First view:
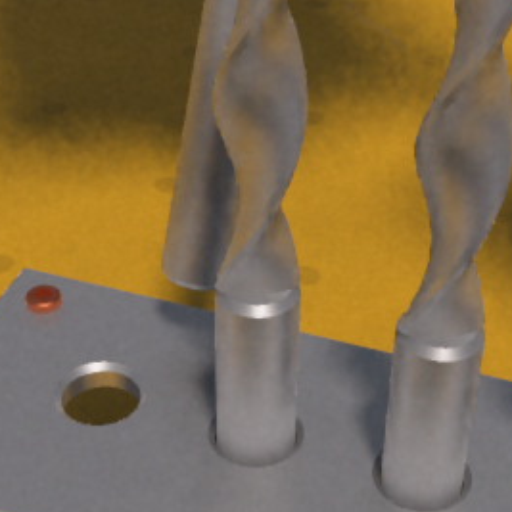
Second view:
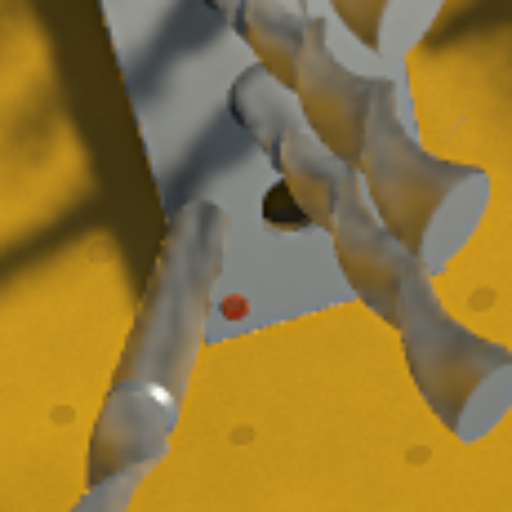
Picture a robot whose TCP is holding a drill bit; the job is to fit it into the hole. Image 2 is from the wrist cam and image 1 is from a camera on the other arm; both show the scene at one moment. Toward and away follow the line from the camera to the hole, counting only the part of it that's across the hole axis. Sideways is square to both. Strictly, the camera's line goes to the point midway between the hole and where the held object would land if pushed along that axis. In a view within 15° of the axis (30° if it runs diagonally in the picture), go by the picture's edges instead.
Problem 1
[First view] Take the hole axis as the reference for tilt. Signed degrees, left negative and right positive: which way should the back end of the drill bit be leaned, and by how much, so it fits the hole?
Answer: -11.6°

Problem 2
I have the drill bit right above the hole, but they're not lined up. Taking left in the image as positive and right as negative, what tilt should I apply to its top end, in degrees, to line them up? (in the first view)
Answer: 11.6°

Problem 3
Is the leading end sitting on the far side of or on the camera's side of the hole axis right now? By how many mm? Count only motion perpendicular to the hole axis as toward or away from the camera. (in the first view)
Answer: 9.3 mm to the far side

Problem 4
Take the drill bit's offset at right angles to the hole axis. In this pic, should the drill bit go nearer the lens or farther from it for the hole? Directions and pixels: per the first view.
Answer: Nearer

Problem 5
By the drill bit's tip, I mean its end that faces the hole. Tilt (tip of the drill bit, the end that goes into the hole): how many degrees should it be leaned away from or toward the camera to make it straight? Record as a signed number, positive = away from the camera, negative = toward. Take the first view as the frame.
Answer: 16.6°
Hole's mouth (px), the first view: x=100, y=392
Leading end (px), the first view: x=196, y=279
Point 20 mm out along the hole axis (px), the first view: x=86, y=238
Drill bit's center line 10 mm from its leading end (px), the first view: x=211, y=191
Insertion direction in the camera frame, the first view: [-0.02, 0.78, 0.62]
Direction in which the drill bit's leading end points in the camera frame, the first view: [-0.19, 0.92, 0.34]
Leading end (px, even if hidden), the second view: x=202, y=224
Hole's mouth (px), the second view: x=293, y=207
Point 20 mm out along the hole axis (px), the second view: x=336, y=275
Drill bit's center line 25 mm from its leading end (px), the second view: x=169, y=324
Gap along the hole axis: 7.2 mm
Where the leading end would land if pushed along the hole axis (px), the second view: x=191, y=202
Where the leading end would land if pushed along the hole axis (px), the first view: x=197, y=329
